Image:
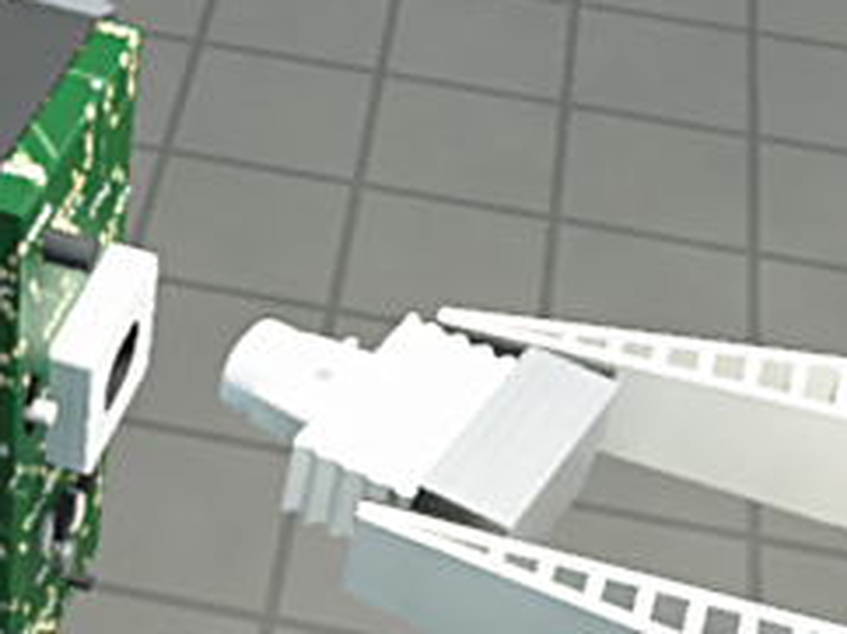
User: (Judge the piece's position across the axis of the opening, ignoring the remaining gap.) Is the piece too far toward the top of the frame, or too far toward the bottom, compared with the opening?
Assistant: Too far toward the top
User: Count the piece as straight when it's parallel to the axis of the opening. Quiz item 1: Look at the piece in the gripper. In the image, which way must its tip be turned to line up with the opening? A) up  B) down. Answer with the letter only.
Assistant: B
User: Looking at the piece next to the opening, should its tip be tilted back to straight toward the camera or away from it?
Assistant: Its tip should be tilted back toward the camera.
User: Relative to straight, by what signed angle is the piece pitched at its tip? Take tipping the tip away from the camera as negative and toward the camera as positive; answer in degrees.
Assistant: -10°
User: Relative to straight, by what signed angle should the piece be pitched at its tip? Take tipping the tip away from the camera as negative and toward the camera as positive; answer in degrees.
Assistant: +10°
